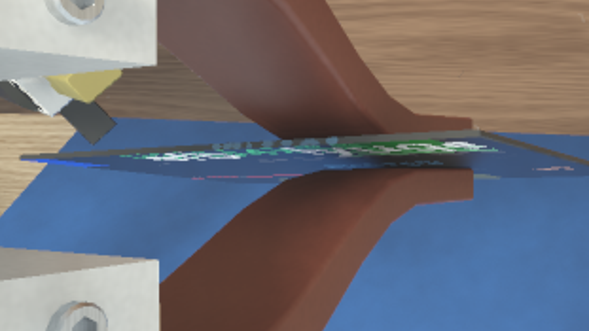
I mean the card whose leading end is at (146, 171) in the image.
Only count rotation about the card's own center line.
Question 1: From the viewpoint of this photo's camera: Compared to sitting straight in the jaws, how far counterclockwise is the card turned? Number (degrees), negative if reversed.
-6
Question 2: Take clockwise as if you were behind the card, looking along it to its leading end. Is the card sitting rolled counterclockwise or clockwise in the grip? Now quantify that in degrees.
Clockwise, 6°
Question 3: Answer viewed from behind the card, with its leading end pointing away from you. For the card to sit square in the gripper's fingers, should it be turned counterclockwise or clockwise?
Counterclockwise
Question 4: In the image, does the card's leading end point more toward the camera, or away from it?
Away
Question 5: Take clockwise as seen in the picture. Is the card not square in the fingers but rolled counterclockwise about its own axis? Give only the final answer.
No
